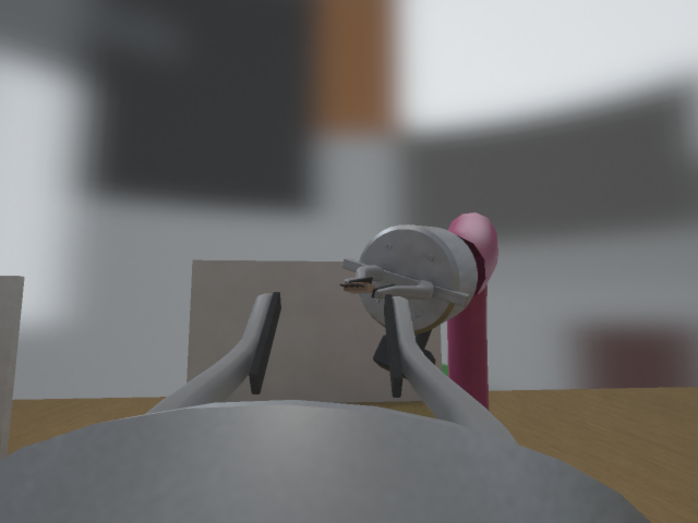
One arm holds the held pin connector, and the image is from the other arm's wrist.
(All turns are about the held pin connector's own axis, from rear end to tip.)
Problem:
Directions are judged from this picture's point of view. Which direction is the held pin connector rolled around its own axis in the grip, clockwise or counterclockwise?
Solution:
counterclockwise
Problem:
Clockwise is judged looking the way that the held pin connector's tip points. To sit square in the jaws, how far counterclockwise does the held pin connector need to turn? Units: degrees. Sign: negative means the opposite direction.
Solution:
+19
